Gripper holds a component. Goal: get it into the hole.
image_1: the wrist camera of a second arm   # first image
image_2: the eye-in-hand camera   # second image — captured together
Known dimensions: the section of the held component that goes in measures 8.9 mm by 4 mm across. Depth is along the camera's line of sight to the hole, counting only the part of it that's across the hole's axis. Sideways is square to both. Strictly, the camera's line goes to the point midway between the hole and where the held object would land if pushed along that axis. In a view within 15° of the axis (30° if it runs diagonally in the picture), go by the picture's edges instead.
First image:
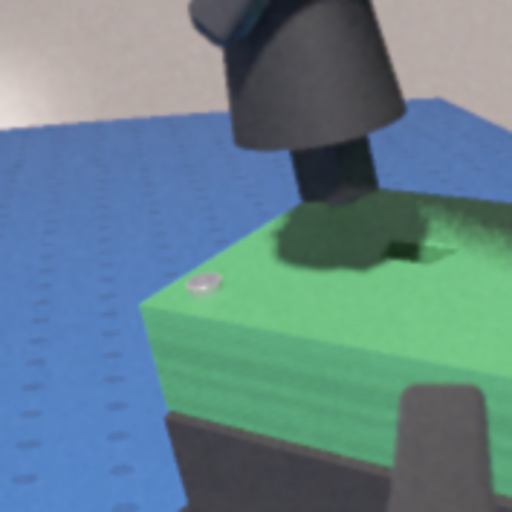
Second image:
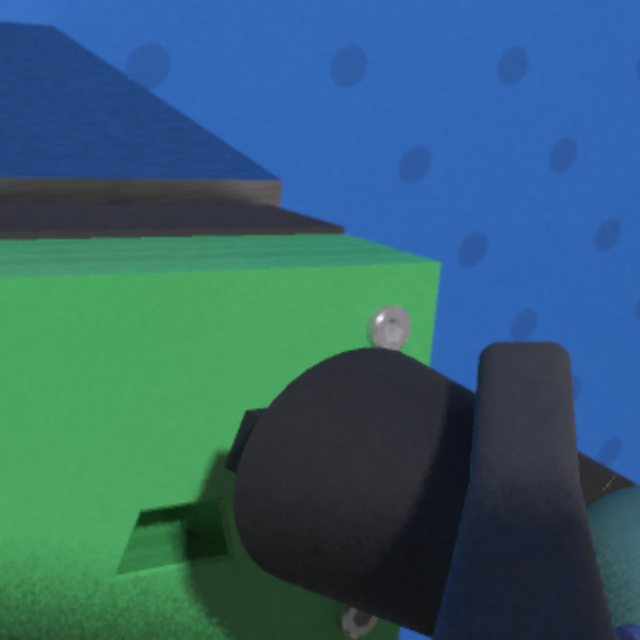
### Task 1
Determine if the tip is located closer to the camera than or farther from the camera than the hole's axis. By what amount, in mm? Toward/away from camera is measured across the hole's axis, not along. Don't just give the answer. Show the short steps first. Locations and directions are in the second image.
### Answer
The second image: tip at [276, 431], hole at [179, 536]
The first image: tip at [335, 196], hole at [415, 251]
Let g be the gap along the axis, d the offset away from the second image's camera, and s the offset downward in the second image
s ≈ -10.0 mm
In the second image it looks 1.6 mm out along the axis: 0.61 g + 0.79 d + 0.05 s = 1.6
In the first image it looks 7.0 mm out along the axis: 0.92 g + 0.37 d + 0.14 s = 7.0
Solving: g = 11.7 mm, d = -6.4 mm
=> 6.4 mm closer
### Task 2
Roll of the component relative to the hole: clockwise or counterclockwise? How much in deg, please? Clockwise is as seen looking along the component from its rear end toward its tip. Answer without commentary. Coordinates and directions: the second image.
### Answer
1 degree clockwise
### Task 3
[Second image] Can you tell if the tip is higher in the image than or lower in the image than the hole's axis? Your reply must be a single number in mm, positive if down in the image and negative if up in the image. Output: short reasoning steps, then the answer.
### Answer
Tip at [276, 431], hole at [179, 536]
Gap along the axis ≈ 11.6 mm
Pushed straight in, it lands at [190, 390]
Its miss has a component of 133.8 px up in the image
Scale that way ≈ 13.33 px/mm
Offset = 133.8 / 13.33 = 10.0 mm
=> -10.0
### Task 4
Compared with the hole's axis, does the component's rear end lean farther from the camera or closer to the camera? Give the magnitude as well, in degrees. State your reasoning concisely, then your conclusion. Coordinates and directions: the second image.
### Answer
If it were straight, the component would be seen about 39° from end-on
It's seen about 43° from end-on
Its rear end leans 43 - 39 = 4° farther from the camera, so its tip points closer to the camera
=> 4 degrees farther
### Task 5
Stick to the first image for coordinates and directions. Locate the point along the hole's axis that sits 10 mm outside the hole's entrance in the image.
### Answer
[401, 169]
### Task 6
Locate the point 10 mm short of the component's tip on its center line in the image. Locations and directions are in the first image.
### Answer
[314, 104]
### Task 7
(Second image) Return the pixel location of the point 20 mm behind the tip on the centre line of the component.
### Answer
[474, 525]
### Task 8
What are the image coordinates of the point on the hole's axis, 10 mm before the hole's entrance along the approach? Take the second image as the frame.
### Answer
[250, 580]
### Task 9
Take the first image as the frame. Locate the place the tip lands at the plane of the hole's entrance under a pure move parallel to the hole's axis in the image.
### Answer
[354, 296]
